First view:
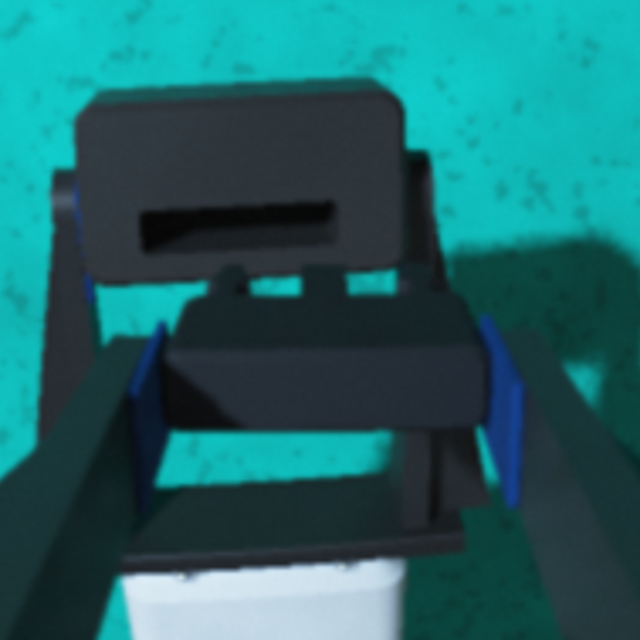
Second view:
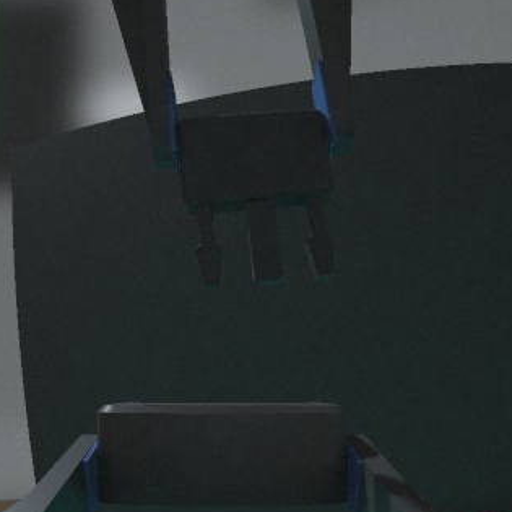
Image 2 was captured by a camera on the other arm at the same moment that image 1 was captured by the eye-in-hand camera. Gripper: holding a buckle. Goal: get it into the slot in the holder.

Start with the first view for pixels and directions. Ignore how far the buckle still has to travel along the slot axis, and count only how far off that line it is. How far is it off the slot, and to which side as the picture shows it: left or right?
12 mm to the right
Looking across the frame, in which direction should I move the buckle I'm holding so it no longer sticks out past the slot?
To the left.
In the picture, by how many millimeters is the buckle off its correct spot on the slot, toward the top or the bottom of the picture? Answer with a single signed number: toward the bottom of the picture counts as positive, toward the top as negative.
+2 mm
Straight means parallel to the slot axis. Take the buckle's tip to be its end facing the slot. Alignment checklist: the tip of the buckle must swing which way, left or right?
left
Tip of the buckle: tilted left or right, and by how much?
Right by 5.2°
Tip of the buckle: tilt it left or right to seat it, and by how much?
Left by 5.2°
